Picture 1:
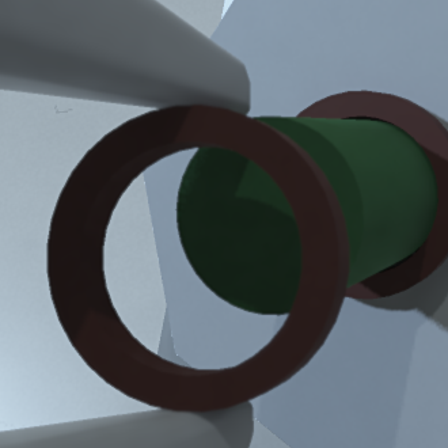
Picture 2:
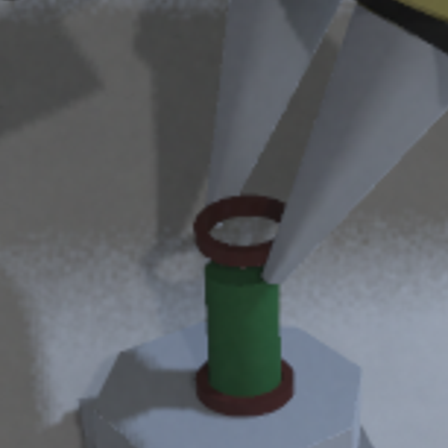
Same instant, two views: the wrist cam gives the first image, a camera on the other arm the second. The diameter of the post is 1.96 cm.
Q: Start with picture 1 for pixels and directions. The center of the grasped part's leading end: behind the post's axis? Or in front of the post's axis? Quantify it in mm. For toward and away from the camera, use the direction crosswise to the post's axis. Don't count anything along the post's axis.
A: 4 mm behind

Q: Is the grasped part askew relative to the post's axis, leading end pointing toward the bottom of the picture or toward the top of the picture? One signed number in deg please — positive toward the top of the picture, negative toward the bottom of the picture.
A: -6

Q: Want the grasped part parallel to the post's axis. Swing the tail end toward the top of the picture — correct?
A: No

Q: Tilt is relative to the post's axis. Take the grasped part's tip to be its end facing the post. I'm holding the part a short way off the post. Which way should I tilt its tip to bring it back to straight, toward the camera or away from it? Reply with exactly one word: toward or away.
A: toward

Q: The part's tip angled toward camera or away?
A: away

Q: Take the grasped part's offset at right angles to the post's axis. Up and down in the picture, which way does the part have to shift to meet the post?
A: Up
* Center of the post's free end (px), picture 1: (267, 216)
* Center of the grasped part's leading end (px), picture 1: (207, 258)
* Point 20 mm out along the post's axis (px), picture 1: (174, 237)
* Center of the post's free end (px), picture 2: (241, 268)
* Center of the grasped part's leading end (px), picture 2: (246, 237)
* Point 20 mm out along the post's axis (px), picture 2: (238, 198)
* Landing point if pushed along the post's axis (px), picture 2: (247, 260)
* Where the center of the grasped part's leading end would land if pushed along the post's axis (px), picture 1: (235, 250)
